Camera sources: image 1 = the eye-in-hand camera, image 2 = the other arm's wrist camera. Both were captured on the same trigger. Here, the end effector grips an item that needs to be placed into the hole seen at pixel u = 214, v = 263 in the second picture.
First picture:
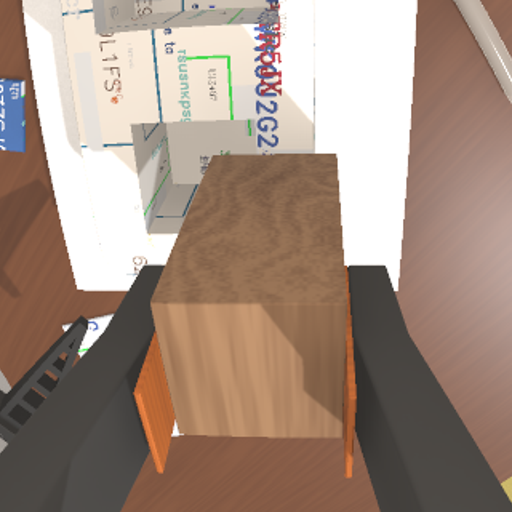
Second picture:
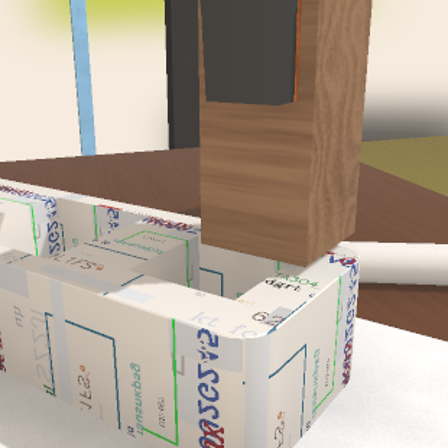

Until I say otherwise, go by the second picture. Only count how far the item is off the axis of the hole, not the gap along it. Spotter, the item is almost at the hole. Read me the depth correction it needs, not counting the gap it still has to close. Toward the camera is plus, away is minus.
+15.3 mm
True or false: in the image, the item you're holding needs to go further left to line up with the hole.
True
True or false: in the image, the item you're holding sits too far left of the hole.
False
